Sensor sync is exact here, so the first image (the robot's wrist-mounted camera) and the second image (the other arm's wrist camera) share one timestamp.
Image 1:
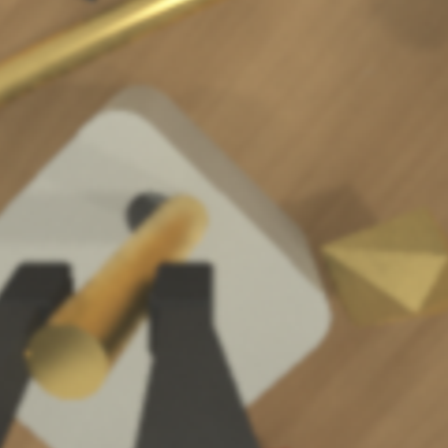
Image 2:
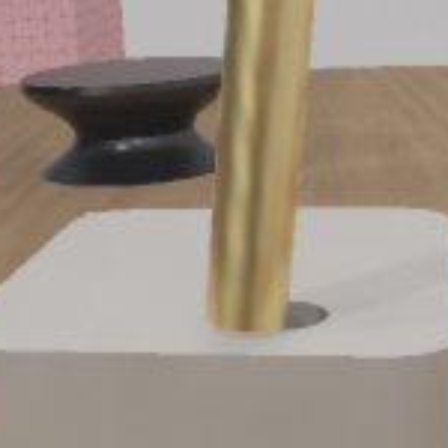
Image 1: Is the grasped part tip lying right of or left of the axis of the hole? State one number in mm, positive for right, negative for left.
6
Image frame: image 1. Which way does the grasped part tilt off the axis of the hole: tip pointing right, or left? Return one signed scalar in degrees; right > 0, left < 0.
9
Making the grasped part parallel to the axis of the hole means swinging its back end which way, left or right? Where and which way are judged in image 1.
Right
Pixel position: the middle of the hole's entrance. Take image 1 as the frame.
(151, 217)
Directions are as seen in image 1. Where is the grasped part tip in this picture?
(183, 219)
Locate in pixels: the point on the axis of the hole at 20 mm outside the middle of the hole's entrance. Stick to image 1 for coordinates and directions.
(143, 243)
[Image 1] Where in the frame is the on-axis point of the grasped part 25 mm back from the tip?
(156, 252)
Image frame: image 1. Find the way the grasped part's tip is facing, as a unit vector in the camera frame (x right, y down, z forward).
[0.23, -0.30, 0.93]
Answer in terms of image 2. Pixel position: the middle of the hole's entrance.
(286, 315)
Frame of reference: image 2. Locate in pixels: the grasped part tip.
(245, 320)
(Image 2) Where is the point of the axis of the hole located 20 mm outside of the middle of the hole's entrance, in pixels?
(281, 164)
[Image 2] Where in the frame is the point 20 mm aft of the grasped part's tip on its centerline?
(258, 163)
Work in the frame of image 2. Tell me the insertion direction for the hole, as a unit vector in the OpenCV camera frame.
[0.05, 0.94, 0.34]
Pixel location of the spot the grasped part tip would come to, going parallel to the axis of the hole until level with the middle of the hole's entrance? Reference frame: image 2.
(245, 326)
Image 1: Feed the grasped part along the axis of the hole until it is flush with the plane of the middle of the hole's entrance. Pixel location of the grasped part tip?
(183, 218)
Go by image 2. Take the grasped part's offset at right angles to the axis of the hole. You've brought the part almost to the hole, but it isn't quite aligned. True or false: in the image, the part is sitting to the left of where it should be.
True
